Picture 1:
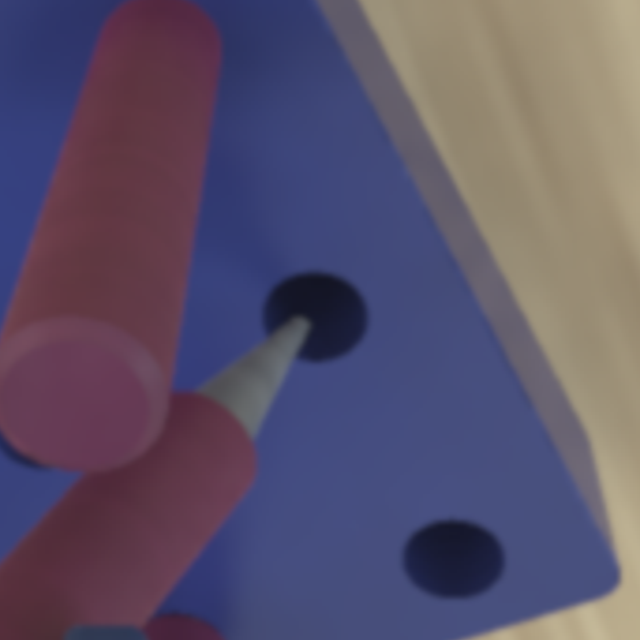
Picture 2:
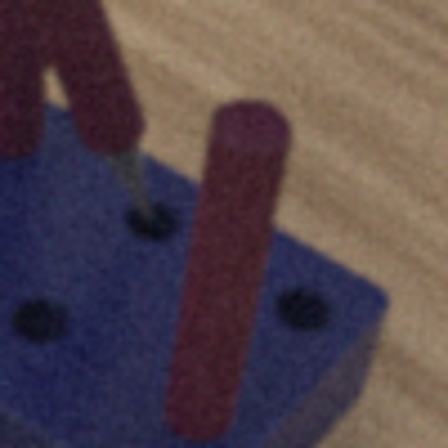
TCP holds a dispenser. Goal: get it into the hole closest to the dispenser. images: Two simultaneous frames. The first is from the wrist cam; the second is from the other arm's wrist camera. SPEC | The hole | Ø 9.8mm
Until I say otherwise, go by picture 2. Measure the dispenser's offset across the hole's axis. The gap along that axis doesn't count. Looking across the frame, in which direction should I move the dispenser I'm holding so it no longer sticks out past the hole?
To the right.
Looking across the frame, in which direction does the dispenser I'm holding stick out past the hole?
To the left.
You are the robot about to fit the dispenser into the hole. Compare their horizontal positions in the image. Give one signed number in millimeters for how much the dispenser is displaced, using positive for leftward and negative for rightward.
+1.1 mm
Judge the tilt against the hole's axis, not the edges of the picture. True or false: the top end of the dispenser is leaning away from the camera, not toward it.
False
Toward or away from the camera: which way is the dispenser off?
Toward the camera
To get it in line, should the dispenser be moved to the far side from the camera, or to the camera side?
To the far side from the camera, 0.6 mm.
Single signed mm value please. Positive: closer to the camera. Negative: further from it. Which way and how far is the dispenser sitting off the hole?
0.6
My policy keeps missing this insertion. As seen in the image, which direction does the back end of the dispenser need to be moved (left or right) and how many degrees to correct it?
Right, 18 degrees
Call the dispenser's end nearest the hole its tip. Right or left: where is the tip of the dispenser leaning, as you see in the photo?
right
